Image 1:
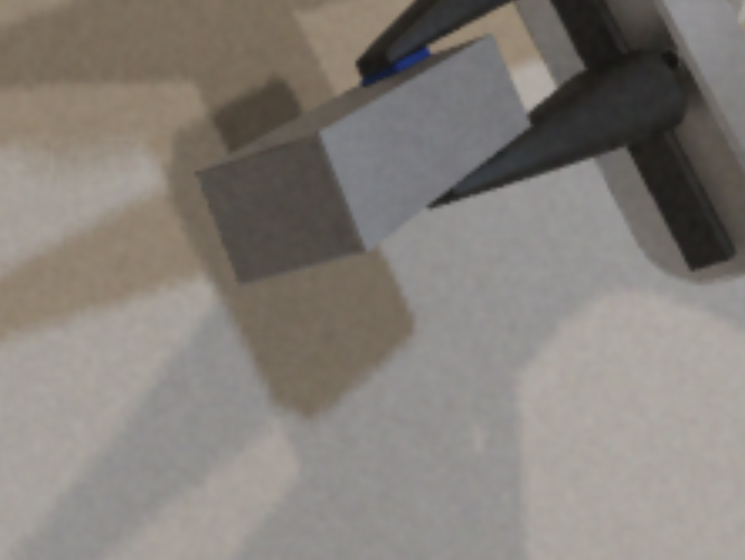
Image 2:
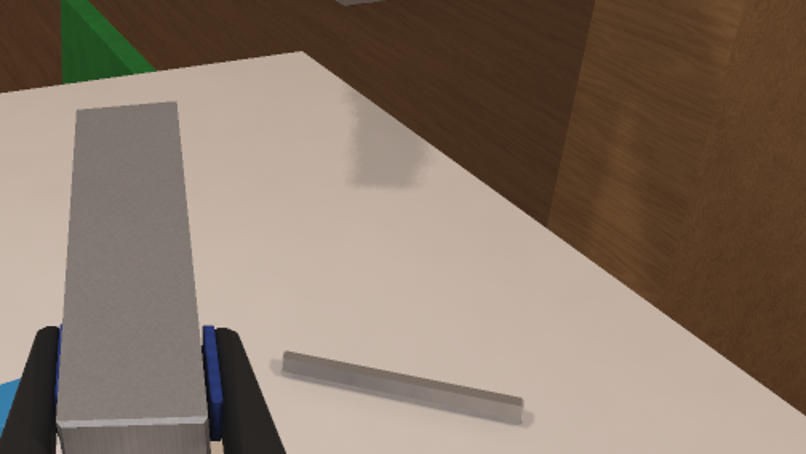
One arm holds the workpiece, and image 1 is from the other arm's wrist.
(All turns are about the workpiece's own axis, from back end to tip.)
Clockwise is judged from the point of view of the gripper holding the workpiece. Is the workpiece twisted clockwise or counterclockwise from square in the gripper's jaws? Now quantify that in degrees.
Counterclockwise, 5°

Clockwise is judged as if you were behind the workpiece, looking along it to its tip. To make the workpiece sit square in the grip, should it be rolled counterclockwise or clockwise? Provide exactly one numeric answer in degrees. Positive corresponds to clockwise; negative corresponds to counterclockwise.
5
